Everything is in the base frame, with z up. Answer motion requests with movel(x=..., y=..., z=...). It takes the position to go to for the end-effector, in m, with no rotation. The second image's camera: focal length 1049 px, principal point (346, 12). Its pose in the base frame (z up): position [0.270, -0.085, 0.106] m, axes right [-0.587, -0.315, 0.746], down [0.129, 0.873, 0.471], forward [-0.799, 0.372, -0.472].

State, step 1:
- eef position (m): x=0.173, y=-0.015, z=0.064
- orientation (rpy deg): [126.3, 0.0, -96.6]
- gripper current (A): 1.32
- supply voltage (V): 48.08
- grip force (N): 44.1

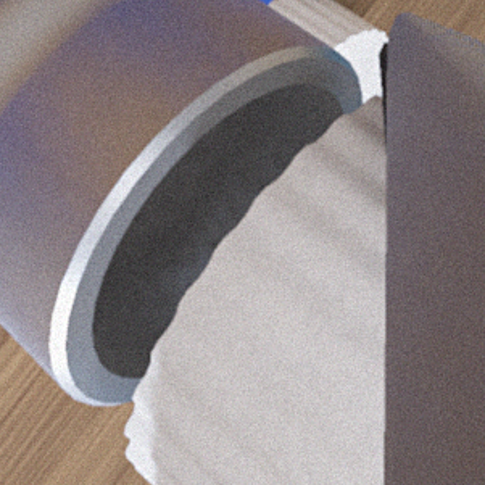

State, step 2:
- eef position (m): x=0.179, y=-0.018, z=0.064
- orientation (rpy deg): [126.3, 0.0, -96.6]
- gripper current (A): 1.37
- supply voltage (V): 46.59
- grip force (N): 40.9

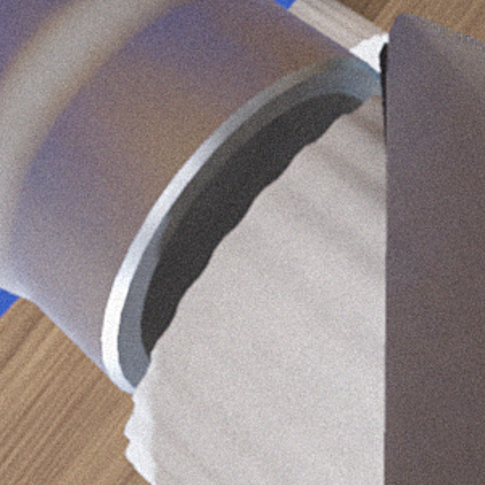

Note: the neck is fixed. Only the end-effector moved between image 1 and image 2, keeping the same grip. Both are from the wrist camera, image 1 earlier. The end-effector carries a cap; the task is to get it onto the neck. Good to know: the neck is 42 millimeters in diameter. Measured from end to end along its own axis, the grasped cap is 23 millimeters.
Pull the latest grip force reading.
40.9 N

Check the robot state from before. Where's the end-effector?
x=0.179, y=-0.018, z=0.064

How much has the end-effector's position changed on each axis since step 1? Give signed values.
x=0.006, y=-0.003, z=0.000
